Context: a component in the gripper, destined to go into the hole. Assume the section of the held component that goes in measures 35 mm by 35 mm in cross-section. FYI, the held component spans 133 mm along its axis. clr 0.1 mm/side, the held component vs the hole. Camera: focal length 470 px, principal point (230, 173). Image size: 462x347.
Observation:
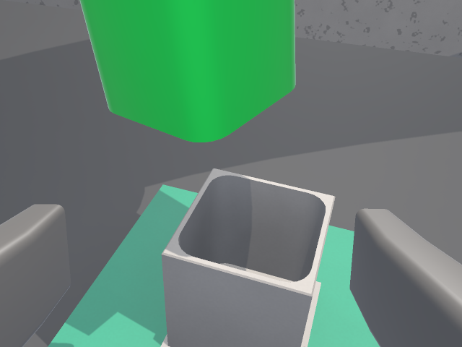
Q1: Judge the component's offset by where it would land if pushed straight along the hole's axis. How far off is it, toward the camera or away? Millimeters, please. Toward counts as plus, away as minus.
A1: -5 mm
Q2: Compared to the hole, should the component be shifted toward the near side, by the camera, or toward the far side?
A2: Toward the near side, 5 mm.
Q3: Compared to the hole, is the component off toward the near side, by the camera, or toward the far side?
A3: Toward the far side, 5 mm.
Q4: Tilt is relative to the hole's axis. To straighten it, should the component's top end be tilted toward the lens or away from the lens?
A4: Toward the lens, 2 degrees.
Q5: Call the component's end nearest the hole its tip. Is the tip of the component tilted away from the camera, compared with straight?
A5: No
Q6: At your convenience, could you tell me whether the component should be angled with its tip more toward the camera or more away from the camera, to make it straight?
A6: Away
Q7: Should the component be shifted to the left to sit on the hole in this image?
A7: No
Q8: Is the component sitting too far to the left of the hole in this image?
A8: Yes
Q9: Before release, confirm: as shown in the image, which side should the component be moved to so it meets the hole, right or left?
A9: Right
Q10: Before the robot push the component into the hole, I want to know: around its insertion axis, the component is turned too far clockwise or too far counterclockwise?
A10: Too far clockwise
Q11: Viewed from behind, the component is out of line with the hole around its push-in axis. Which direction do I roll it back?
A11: Counterclockwise
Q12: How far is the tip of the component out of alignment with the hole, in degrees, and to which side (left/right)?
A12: 8 degrees, right
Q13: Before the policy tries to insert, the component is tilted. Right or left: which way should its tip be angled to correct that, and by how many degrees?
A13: Left, 8 degrees
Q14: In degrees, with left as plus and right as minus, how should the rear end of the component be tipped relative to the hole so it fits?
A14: -8°
